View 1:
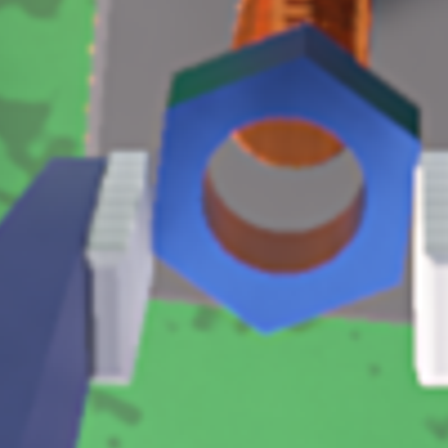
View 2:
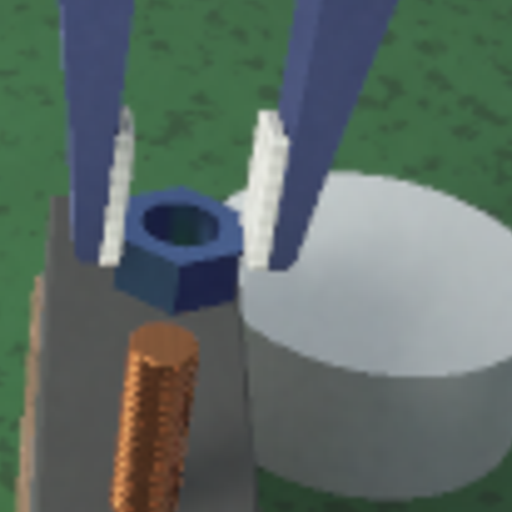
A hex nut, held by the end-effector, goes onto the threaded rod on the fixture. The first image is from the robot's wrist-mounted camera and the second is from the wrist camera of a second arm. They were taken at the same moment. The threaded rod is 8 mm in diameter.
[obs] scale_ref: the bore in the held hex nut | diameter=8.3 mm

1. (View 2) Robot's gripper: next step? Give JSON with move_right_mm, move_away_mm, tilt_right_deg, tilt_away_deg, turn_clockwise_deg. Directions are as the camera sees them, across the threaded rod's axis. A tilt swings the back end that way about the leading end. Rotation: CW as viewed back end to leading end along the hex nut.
{"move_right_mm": 0.0, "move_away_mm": 0.1, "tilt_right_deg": -1, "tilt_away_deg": 0, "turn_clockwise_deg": 0}

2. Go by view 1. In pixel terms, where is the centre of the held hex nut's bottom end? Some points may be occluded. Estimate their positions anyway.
(287, 155)

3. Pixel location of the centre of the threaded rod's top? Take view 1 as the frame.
(294, 103)

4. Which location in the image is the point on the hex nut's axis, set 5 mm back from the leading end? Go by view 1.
(284, 186)

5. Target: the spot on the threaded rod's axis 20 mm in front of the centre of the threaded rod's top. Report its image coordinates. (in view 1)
(278, 222)

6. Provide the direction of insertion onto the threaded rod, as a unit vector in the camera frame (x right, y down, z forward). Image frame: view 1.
[0.01, -0.31, 0.95]

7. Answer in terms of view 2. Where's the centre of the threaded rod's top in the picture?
(164, 342)

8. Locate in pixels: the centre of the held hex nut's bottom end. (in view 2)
(173, 276)

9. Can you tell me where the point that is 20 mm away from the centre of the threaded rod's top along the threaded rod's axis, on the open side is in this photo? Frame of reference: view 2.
(184, 191)

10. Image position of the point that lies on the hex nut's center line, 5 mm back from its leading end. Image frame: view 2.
(179, 238)

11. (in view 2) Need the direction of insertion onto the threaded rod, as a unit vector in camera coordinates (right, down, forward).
[-0.01, 0.84, 0.55]

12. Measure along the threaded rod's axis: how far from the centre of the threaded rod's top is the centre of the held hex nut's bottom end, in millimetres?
9 mm

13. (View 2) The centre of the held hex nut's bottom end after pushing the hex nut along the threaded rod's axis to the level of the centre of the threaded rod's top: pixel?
(164, 343)

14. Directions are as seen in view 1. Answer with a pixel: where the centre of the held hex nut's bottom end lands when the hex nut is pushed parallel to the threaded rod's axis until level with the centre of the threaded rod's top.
(293, 105)
